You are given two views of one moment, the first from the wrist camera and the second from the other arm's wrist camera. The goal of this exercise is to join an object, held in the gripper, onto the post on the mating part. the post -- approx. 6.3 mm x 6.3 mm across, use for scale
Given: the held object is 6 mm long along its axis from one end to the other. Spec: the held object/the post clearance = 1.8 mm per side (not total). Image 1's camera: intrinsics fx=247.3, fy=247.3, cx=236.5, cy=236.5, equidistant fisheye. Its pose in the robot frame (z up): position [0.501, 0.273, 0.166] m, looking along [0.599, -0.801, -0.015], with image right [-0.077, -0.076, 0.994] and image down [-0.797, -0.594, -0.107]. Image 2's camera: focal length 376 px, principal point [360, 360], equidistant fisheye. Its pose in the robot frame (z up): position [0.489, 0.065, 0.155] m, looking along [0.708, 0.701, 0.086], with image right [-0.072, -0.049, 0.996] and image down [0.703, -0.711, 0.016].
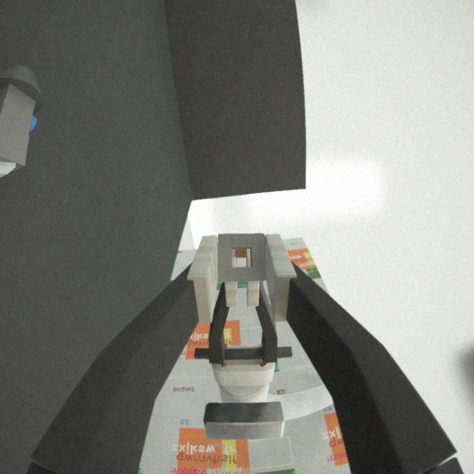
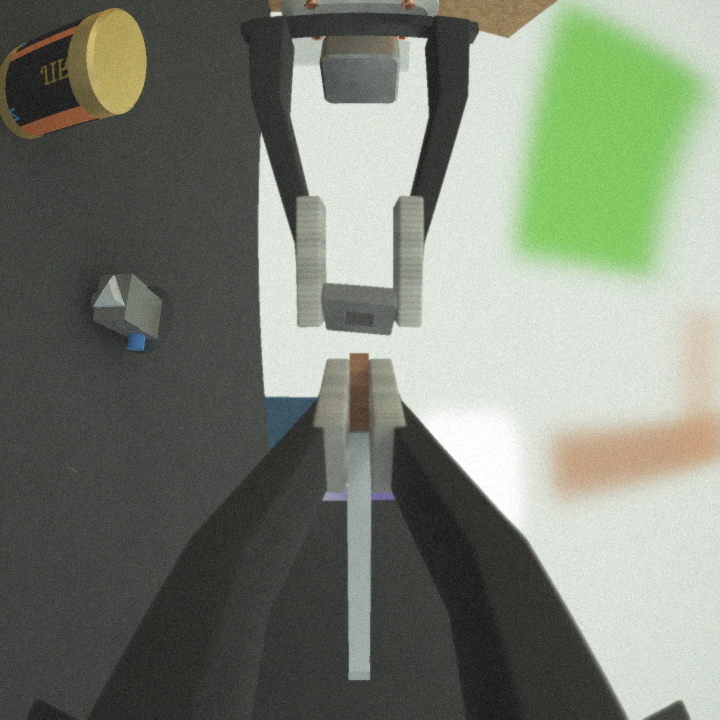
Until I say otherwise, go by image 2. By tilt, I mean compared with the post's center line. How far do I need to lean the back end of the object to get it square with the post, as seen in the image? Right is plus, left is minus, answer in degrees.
-5.1°
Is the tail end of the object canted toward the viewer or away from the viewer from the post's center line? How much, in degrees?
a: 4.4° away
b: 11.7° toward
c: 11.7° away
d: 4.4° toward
c
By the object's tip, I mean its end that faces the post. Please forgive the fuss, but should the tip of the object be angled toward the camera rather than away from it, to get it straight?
No
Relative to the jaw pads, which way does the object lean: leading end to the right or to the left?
Left
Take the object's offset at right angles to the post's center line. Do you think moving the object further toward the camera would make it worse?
Yes
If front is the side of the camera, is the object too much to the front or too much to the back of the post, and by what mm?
Too much to the front, 2 mm.
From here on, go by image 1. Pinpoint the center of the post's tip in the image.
[241, 252]
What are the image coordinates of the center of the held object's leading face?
[240, 258]
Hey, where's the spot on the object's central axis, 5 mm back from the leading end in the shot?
[241, 257]
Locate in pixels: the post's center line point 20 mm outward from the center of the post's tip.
[241, 254]
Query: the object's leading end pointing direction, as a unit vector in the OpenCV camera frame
[-0.07, 0.20, 0.98]
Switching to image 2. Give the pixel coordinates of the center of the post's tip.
[359, 354]
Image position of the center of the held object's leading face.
[358, 319]
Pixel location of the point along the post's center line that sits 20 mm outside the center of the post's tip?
[359, 297]
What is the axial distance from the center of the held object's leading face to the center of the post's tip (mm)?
12
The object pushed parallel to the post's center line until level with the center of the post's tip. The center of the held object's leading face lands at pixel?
[358, 353]
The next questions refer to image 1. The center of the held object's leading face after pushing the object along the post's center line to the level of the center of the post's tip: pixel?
[241, 256]
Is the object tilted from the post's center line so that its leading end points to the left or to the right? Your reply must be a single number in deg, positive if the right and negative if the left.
-4.8
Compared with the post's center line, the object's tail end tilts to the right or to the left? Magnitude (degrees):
4.8° right
